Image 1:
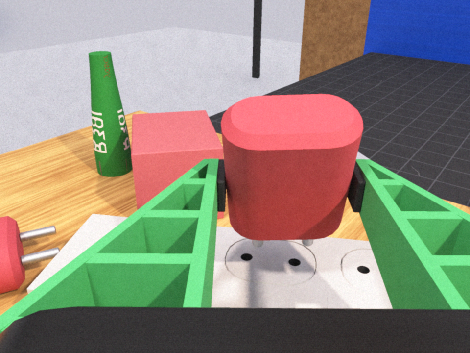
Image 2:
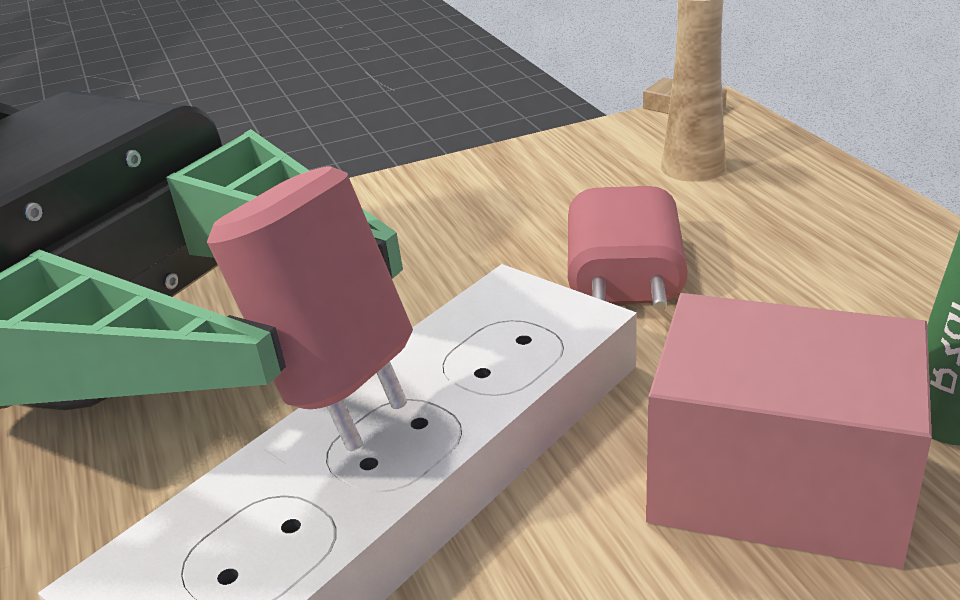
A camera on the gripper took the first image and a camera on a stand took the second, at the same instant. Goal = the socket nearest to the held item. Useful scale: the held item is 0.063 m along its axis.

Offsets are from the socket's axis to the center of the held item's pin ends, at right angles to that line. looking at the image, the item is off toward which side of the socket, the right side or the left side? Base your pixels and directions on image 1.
the right side
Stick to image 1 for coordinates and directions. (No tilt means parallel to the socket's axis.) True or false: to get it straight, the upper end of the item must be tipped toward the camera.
False
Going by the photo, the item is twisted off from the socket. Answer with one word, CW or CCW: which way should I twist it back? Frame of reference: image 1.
CW
